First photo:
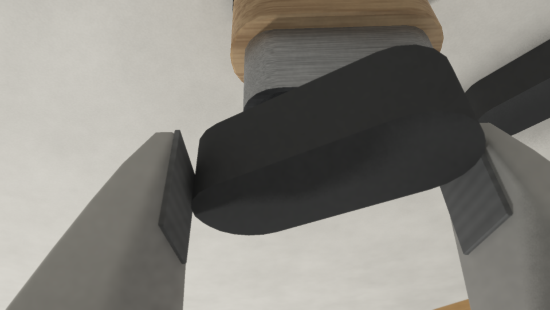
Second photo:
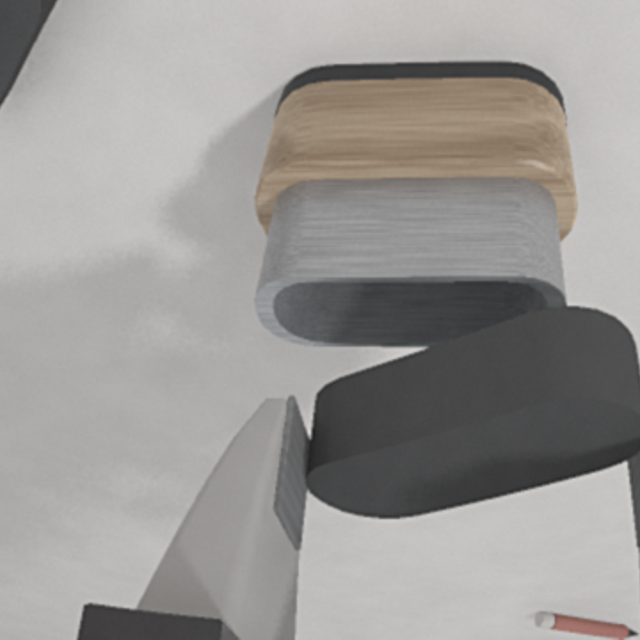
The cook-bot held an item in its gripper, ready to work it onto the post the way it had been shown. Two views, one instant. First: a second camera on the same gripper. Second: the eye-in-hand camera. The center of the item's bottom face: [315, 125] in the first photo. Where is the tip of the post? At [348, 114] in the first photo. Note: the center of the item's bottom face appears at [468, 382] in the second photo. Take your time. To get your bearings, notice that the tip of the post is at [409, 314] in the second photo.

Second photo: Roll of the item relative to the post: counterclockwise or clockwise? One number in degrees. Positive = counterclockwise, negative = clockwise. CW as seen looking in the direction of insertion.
30

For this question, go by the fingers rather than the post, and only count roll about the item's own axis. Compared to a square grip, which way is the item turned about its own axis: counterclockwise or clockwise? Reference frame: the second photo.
Counterclockwise

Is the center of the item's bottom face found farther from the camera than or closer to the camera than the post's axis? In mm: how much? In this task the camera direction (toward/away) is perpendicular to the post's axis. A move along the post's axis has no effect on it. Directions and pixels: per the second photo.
Farther, 6.1 mm

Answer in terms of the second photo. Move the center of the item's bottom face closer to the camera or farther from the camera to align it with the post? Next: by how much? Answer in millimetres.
Closer, 6.1 mm

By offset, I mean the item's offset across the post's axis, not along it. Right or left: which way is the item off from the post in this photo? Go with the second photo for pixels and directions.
It's off to the right.

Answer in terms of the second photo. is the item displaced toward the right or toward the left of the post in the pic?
toward the right

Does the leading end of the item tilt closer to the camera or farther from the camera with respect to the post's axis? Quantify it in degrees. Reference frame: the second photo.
0 deg

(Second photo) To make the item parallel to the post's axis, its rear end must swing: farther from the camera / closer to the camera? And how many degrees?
0 deg
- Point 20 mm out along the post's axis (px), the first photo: [363, 185]
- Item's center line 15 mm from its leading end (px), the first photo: [323, 185]
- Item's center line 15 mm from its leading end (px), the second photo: [468, 466]
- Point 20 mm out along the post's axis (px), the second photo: [403, 423]
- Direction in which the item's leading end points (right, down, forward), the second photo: [0.02, -0.72, 0.70]
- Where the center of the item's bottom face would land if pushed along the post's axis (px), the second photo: [467, 337]
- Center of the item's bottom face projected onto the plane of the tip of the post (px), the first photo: [311, 95]

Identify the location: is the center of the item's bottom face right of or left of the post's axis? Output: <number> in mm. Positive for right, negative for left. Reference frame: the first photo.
-7.5

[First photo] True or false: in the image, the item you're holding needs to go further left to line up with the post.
False

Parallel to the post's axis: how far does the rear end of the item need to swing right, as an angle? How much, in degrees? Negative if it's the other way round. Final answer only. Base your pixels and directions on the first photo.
0
